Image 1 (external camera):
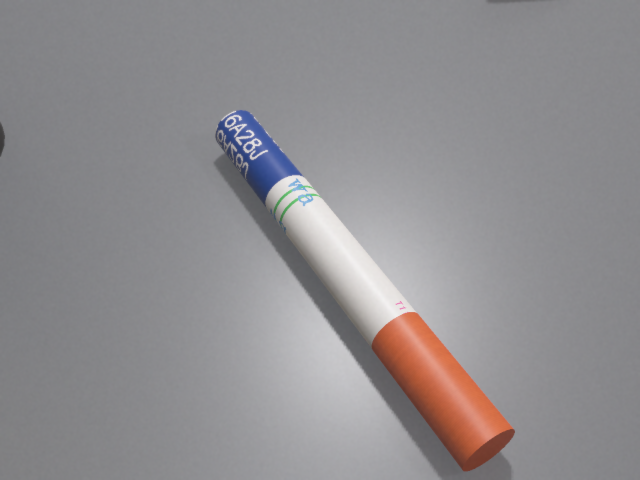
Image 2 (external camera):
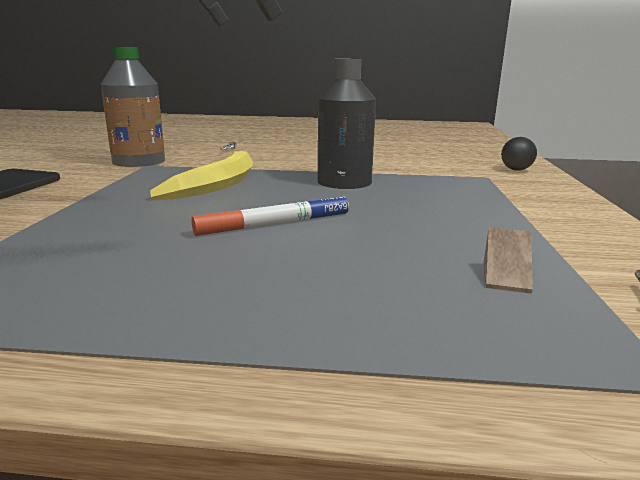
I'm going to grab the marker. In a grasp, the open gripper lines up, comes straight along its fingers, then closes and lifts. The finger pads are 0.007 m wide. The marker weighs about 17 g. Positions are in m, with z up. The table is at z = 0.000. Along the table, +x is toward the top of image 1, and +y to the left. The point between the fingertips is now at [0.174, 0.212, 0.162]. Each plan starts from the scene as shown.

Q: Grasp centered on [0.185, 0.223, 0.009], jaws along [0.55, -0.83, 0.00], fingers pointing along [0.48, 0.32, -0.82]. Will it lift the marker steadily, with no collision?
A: Yes.

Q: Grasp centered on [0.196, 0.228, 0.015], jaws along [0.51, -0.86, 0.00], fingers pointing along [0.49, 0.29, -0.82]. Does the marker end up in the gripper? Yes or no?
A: No

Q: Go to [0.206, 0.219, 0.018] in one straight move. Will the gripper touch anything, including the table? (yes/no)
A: no

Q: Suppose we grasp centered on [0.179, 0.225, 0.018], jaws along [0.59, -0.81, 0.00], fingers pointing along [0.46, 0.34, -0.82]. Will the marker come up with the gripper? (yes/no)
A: no

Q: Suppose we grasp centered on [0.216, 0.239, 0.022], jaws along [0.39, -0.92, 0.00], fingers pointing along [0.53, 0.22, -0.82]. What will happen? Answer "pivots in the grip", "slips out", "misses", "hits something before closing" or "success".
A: misses

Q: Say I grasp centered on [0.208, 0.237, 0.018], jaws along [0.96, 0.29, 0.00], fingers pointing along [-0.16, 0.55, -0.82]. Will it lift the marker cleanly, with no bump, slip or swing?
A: No.

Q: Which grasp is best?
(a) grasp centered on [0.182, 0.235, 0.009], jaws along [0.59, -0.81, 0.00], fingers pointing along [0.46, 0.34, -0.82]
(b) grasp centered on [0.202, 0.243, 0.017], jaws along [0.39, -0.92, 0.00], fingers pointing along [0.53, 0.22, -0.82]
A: (a)

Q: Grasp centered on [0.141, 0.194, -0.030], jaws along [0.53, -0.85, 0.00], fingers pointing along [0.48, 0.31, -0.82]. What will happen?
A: A finger hits the table on the way in.

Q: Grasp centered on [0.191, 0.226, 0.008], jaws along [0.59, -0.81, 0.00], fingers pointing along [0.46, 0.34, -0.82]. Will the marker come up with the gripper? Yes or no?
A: Yes
